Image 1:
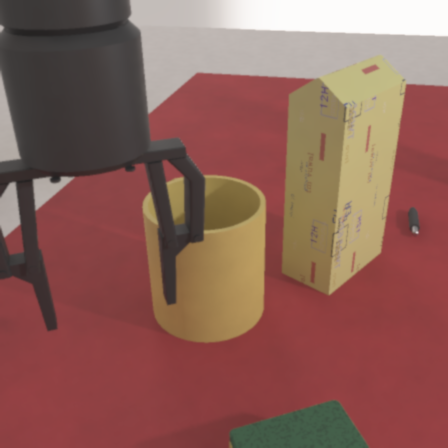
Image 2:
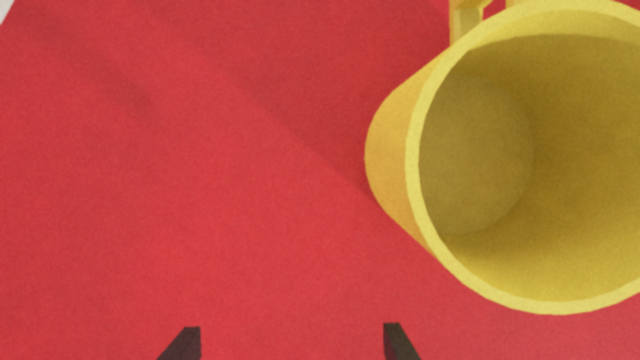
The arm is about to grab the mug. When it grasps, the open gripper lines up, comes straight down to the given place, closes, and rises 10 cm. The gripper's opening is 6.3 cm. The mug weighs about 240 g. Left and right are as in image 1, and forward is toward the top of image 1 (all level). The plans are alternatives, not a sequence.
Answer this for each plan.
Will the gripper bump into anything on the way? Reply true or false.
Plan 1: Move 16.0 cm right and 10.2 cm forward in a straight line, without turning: true
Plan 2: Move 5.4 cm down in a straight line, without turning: false
